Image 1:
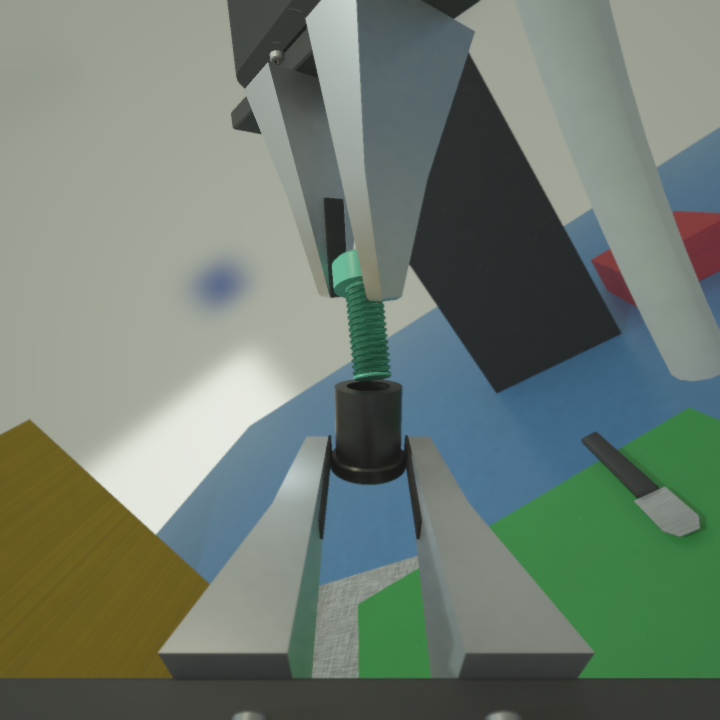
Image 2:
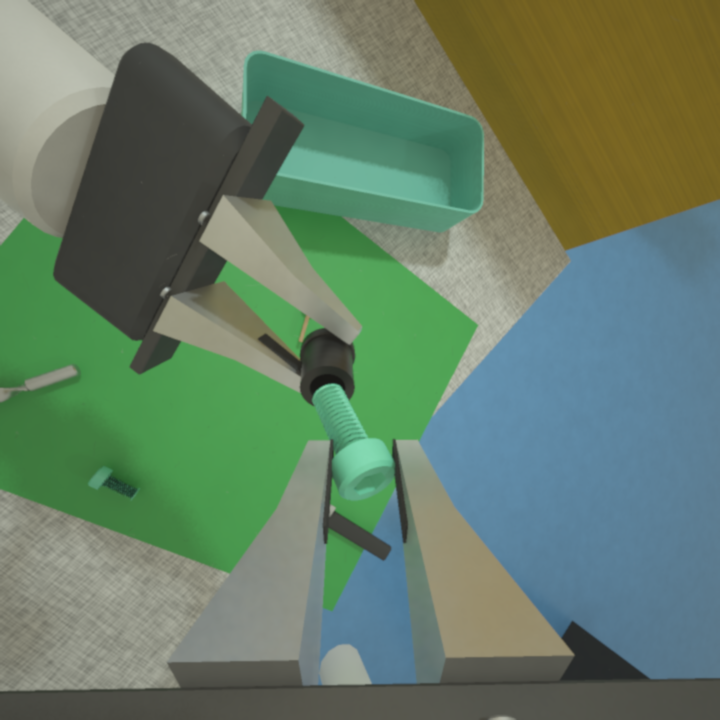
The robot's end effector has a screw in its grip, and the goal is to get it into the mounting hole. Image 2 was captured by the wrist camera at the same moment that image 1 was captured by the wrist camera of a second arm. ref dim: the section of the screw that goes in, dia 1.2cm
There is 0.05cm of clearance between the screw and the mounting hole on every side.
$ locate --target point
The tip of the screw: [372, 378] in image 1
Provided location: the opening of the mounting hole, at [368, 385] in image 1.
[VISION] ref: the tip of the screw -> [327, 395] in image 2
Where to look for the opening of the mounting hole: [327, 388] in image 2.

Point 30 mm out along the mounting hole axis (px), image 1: [368, 282]
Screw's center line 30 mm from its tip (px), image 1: [363, 283]
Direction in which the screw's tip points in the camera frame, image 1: [0.09, 0.98, -0.18]
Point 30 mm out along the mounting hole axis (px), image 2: [326, 451]
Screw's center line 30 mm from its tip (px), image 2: [359, 462]
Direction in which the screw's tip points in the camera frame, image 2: [-0.39, -0.63, 0.67]
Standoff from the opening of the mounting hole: 2.1 mm
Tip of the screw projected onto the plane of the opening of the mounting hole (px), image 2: [327, 391]
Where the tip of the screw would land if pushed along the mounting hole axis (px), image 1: [372, 385]

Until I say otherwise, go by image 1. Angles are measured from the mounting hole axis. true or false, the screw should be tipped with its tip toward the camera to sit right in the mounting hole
false

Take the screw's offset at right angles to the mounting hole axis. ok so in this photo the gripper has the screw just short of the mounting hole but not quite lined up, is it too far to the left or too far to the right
too far to the right

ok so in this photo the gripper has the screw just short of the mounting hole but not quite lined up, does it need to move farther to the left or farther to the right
farther to the left

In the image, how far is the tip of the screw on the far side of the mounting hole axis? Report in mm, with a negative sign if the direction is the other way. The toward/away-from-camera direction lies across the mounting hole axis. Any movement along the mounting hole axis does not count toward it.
1.0

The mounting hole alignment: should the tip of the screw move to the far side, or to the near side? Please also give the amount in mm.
Near side, 1.0 mm

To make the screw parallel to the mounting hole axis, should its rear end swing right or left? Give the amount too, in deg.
Right, 6°

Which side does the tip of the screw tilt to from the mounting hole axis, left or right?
Right
